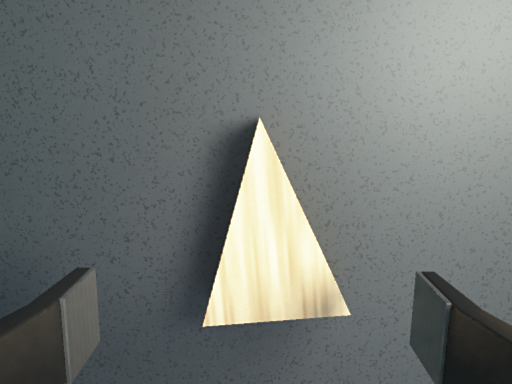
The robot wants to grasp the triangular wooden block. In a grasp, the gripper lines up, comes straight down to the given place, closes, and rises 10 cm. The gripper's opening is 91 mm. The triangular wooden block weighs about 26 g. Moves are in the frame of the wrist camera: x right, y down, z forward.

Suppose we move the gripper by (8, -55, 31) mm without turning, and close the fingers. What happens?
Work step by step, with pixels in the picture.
Open fingertips: (151, 131) and (403, 134)
Their height above the table: 8 mm
Way in: clear.
The fingers overlap it by 15 mm from their tips.
Width at the pads: 11 mm
Once gripped, the pads press on it about 20° from head-on.
Weight: about 26 g
Center of mass: (270, 246), 39 mm horizontally from the middle of where it's gripped
The pads can hold that.
Answer: It's held firmly, and lifts cleanly.
